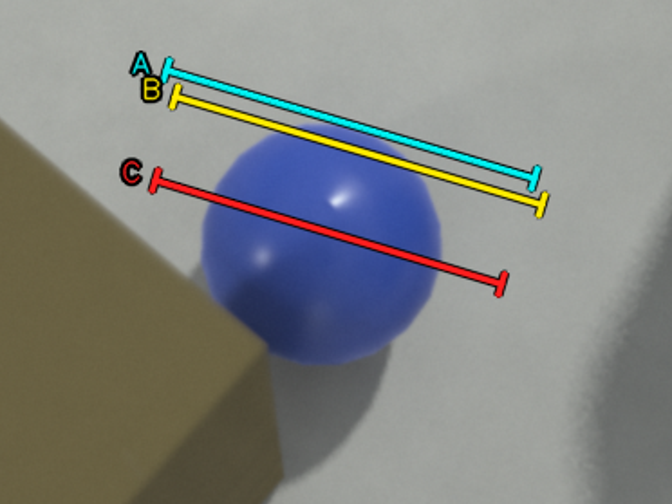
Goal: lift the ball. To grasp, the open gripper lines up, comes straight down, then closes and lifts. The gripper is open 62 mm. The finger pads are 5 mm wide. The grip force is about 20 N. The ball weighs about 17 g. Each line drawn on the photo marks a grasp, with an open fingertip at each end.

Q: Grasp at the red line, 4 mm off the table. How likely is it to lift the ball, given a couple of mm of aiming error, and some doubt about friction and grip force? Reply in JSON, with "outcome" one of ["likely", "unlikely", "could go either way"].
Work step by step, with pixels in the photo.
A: Open fingertips: (155, 180) and (501, 284)
Way in: clear.
The fingers overlap it by 34 mm from their tips.
Width at the pads: 36 mm
Once gripped, the pads press on it about 20° from head-on.
Weight: about 17 g
Center of mass: (321, 245), 6 mm horizontally from the middle of where it's gripped
The pads can hold that.
Answer: {"outcome": "likely"}
